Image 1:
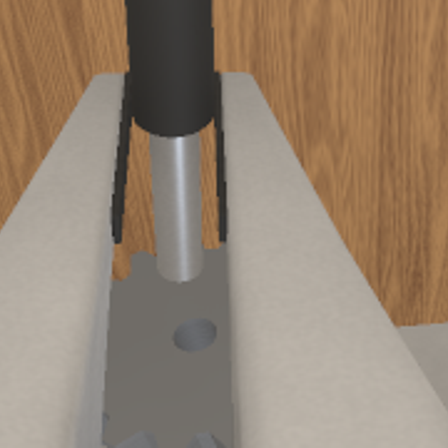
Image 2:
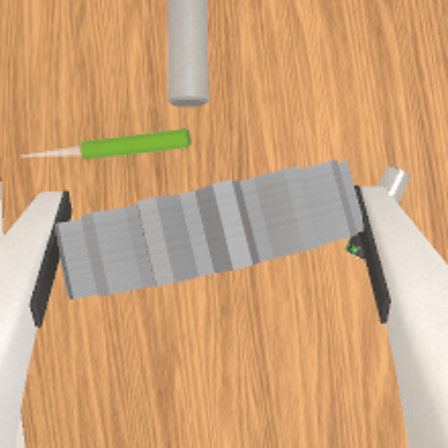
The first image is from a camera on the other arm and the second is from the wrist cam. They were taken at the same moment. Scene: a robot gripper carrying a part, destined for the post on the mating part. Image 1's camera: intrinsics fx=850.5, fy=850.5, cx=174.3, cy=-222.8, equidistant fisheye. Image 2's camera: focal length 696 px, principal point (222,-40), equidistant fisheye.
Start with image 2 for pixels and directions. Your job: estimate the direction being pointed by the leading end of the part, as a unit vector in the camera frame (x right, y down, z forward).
[-0.23, -0.89, 0.39]

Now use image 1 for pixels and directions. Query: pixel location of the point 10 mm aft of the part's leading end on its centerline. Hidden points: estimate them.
(208,365)

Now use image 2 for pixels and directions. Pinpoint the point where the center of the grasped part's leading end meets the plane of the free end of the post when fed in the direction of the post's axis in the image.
(199,102)

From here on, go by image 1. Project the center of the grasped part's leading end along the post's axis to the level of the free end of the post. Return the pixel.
(193,269)

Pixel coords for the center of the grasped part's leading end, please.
(195,334)

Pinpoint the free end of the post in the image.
(179,268)

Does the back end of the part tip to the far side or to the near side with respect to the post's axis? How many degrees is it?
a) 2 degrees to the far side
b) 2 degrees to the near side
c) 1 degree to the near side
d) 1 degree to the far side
a

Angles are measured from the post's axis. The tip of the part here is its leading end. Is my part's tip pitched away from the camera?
No.

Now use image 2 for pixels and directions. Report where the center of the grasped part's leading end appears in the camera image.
(200,199)

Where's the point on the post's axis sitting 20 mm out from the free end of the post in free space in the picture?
(189,217)

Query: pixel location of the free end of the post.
(188,103)

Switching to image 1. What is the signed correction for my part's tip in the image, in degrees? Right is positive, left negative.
12°

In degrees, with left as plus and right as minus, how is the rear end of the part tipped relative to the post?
-12°

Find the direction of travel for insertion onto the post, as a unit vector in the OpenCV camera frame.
[-0.03, -0.97, -0.23]

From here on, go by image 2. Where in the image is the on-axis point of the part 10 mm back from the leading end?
(214,257)

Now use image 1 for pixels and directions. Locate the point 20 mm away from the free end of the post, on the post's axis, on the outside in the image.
(183,343)
